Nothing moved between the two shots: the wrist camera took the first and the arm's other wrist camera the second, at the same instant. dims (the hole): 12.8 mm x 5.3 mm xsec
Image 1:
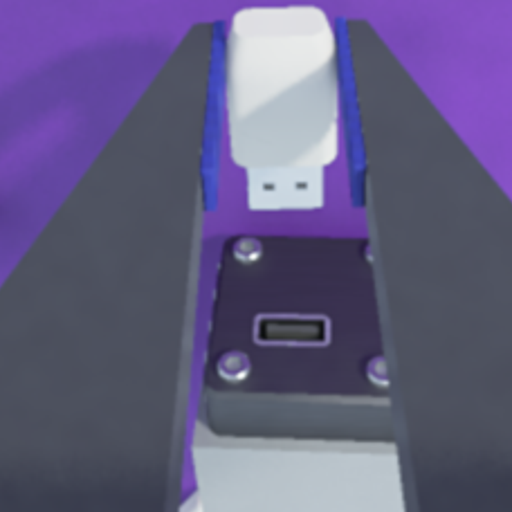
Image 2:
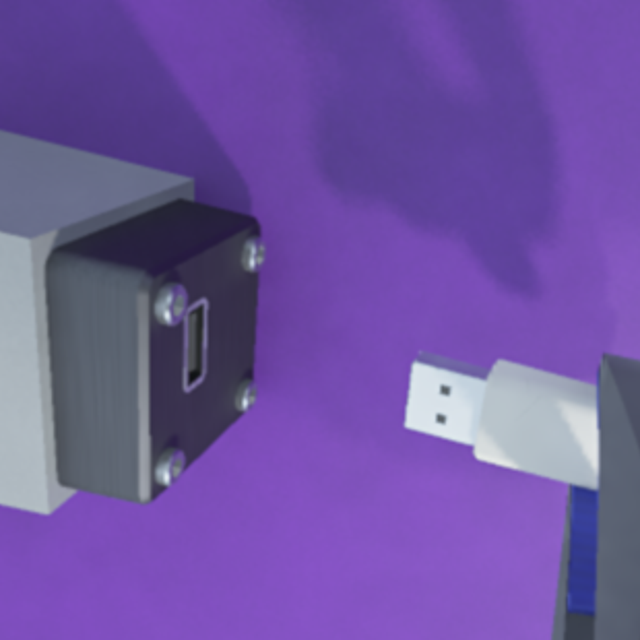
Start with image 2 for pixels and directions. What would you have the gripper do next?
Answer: Swing the gripped object's tail end 3° farther from the camera, pivoting on its leading end. Twist it 4° clockwise, as seen from its tail end. Shift the gripped object 0.1 cm down in the image and 0.1 cm closer to the camera. Then slide it straight in.
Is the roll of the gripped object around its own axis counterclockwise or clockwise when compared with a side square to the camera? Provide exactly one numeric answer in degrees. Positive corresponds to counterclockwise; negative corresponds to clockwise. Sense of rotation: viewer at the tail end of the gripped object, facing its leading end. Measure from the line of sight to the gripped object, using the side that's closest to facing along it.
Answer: 31
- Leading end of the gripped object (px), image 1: (285, 198)
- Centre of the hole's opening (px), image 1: (291, 329)
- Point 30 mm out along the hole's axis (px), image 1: (288, 221)
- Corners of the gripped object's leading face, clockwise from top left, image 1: (250, 189), (320, 187), (321, 207), (250, 210)
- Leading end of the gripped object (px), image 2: (412, 388)
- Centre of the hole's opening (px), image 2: (195, 345)
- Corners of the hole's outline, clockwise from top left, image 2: (187, 312), (204, 301), (202, 375), (186, 388)
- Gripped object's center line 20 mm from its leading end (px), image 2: (534, 421)
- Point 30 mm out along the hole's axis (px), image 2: (386, 390)
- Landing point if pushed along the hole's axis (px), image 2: (201, 338)
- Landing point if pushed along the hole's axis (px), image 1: (289, 321)
